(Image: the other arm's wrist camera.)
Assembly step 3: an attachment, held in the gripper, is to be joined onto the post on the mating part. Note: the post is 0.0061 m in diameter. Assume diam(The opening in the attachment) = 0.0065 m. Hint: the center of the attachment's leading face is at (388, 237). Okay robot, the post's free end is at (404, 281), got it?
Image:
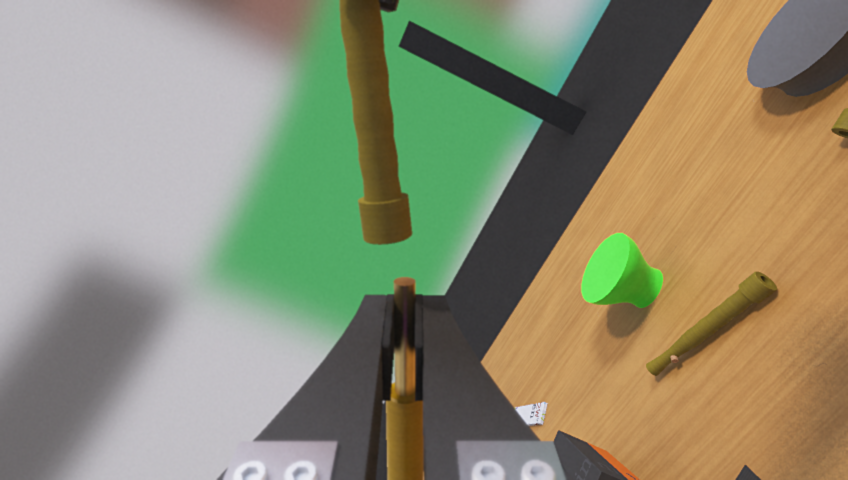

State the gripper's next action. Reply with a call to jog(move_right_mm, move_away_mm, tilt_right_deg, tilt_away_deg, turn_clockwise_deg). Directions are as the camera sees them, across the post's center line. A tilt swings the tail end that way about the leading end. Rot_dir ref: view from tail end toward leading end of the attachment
jog(4.3, 2.9, 6, -1, 0)
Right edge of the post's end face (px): (415, 281)
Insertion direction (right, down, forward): [-0.01, 0.95, 0.32]
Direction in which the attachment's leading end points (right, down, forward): [0.10, 0.95, 0.30]
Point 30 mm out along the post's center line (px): (404, 174)
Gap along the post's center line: 14 mm
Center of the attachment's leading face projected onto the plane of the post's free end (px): (388, 285)
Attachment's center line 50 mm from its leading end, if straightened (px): (385, 30)
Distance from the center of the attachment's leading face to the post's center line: 5 mm
